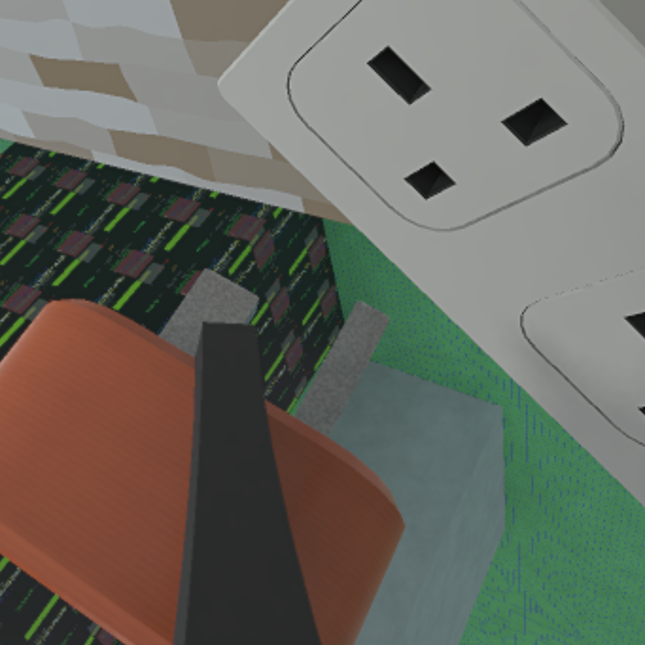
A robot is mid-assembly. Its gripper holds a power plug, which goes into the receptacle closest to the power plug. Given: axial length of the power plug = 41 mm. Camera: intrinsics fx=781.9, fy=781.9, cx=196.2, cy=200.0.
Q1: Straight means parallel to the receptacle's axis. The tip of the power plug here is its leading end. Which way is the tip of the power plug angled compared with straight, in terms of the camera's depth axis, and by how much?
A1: Toward the camera, 5°
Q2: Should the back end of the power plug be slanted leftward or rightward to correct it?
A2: It should be slanted leftward.
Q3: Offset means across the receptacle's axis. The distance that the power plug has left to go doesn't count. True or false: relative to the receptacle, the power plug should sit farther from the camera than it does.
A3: False
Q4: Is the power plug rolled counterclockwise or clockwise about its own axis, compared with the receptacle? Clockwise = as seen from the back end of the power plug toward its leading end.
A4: Counterclockwise
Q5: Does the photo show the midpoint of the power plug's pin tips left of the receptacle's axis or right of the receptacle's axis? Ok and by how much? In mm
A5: Left, 1 mm
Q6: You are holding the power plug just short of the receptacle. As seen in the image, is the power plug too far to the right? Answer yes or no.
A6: No
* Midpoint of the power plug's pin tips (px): [283, 316]
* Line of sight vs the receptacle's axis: 42°
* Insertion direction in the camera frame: [0.56, -0.63, 0.54]
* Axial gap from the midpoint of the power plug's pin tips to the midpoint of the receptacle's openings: 42 mm
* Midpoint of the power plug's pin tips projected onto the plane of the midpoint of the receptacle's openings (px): [415, 125]
